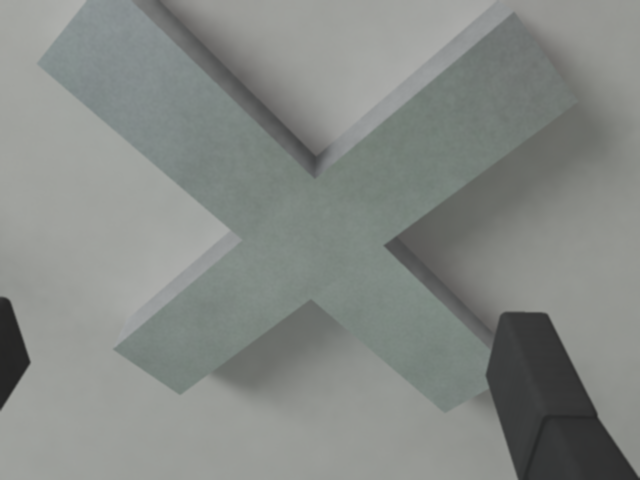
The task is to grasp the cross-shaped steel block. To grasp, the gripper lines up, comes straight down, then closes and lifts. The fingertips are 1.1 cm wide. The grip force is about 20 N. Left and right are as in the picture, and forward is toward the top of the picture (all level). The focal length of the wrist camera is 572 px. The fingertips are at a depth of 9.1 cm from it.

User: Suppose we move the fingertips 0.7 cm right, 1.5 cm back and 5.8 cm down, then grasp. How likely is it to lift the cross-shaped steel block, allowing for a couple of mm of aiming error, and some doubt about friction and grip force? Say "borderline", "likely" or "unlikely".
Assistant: likely
